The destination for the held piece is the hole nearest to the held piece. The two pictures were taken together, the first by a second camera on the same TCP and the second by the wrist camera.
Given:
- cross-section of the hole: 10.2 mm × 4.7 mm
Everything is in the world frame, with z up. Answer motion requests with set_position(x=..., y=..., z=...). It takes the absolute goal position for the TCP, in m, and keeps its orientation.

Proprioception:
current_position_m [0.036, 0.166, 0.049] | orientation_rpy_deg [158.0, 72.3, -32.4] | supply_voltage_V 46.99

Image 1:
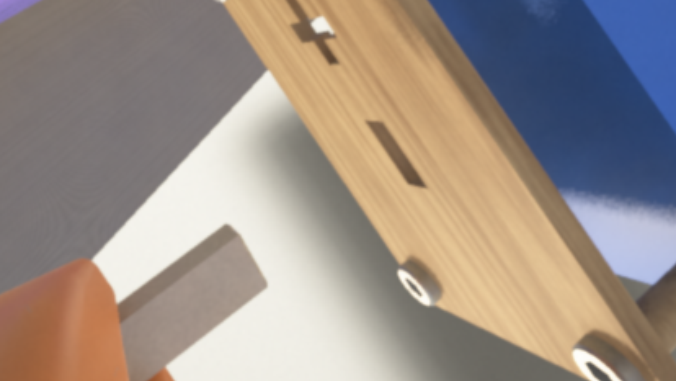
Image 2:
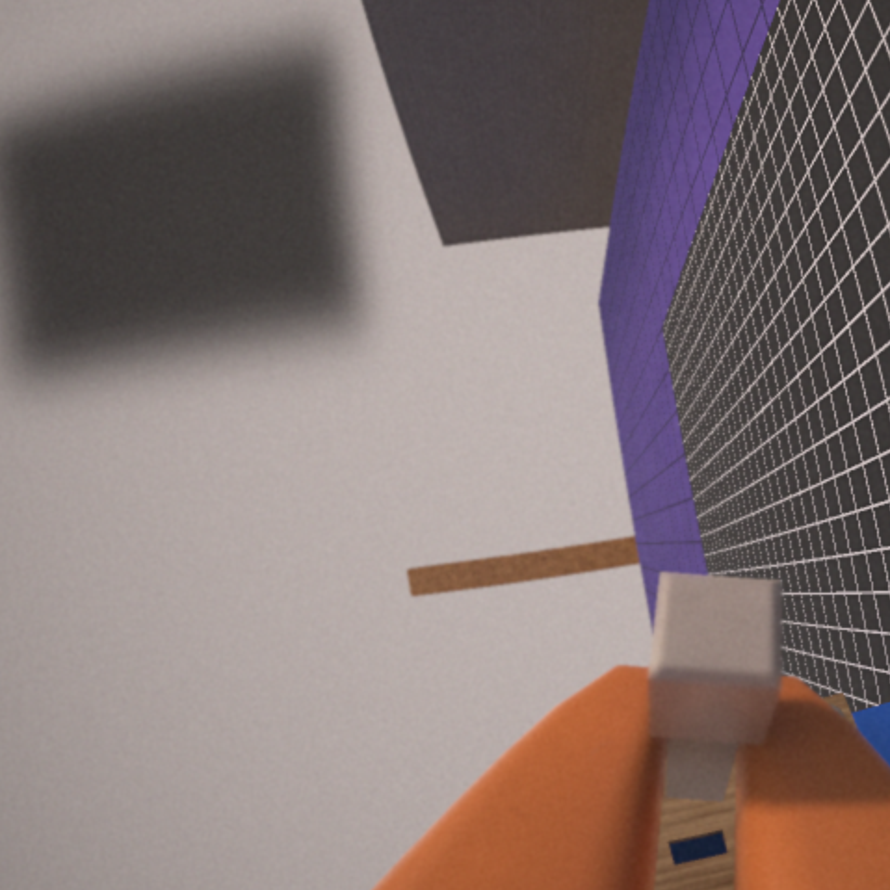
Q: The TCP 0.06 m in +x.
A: set_position(x=0.096, y=0.166, z=0.049)
